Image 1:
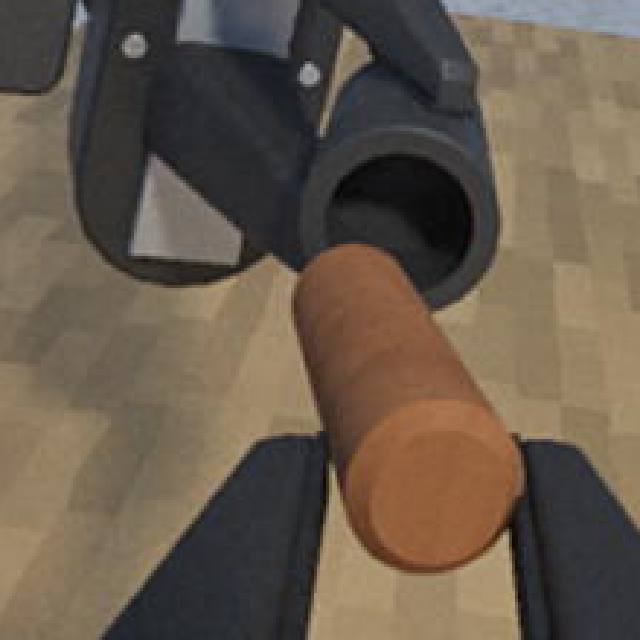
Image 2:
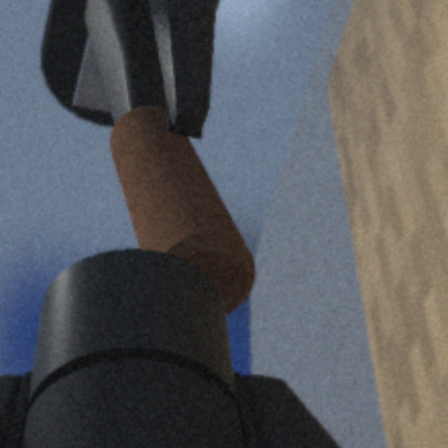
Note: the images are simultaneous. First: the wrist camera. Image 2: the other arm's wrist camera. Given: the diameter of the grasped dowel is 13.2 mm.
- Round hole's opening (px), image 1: (399, 225)
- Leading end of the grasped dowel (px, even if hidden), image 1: (349, 299)
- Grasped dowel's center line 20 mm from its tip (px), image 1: (379, 365)
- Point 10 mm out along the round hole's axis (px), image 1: (396, 259)
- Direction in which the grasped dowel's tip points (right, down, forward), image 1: [-0.20, -0.11, 0.97]
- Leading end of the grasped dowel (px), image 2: (207, 286)
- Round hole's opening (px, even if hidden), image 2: (132, 315)
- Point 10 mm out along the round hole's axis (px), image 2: (132, 259)
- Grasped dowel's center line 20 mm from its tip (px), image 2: (174, 207)
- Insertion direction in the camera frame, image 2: [0.00, 0.53, -0.85]
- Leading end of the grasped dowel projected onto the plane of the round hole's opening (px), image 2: (208, 296)
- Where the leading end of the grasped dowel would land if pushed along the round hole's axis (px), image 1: (350, 293)
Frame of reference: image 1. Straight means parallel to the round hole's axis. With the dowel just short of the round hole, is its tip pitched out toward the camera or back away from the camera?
Back away from the camera
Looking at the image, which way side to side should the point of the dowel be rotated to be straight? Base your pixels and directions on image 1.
Right
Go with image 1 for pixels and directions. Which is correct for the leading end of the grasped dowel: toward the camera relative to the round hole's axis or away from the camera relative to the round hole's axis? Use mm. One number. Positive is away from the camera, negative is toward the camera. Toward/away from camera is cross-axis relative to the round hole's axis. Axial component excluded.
8.6
